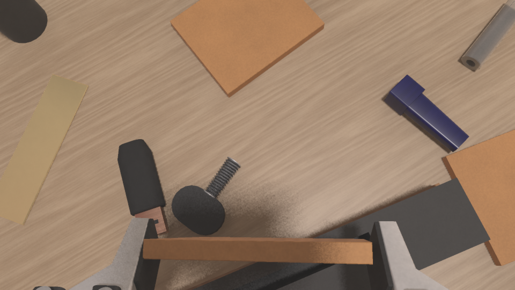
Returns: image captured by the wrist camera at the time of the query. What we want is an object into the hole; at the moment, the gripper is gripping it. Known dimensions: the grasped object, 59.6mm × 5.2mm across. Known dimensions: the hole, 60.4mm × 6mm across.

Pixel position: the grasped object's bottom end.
(279, 245)
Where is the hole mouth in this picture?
(297, 271)
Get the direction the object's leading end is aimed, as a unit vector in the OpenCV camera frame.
[0.19, 0.19, 0.96]
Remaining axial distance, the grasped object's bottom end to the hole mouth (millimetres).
Hard to tell from nearly end-on: about 2 to 20 mm. A side view would help.
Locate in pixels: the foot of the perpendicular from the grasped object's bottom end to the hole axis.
(298, 271)
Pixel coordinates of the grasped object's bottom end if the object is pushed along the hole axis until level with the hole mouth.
(280, 245)
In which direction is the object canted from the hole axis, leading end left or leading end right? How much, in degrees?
right, 7.2°
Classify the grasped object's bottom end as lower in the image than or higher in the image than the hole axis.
higher
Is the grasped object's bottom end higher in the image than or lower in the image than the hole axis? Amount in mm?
higher, 9.3 mm
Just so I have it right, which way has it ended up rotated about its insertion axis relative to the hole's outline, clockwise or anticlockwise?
Clockwise
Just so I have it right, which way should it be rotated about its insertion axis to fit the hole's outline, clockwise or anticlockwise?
Anticlockwise
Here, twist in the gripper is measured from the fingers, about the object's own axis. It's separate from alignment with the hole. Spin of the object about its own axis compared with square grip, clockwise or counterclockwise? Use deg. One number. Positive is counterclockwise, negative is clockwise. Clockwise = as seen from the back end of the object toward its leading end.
0.2
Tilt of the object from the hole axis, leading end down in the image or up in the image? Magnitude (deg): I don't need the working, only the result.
up, 3.6°
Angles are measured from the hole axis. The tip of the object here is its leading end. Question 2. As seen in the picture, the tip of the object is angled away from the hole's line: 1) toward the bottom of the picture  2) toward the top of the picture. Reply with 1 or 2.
2
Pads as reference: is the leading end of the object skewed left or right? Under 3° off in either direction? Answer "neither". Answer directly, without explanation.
right
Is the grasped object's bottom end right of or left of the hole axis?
left
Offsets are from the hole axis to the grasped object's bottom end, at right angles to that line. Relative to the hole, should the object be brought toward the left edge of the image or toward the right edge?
It should be brought toward the right edge.
